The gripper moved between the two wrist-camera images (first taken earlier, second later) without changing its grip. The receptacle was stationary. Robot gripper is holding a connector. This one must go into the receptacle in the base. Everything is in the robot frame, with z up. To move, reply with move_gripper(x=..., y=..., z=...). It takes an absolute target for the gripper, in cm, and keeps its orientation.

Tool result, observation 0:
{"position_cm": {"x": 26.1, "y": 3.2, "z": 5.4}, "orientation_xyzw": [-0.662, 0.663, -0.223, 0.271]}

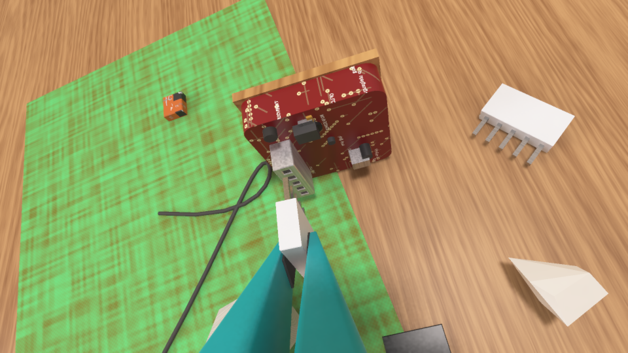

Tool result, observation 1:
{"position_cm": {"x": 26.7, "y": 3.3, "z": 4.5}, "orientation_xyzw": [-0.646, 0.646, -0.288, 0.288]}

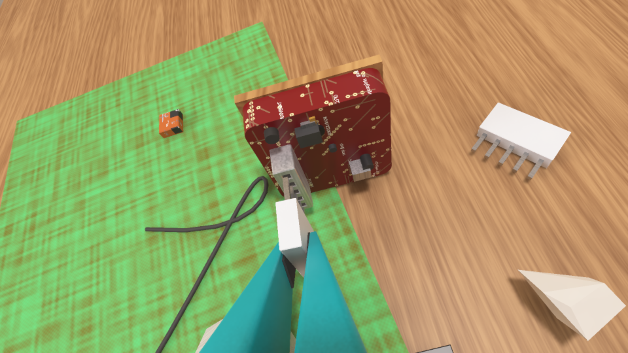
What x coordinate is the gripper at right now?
26.7 cm
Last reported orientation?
[-0.646, 0.646, -0.288, 0.288]
